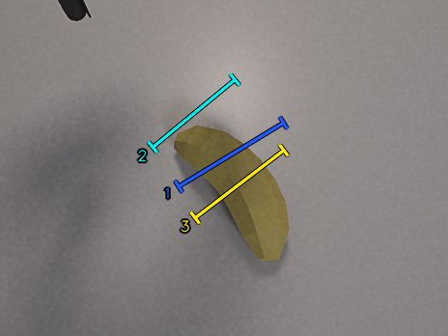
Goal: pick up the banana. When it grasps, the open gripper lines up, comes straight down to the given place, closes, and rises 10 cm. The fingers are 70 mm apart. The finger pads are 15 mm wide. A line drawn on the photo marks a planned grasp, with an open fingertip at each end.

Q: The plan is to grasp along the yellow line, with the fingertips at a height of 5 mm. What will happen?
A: It's held firmly, and lifts cleanly.
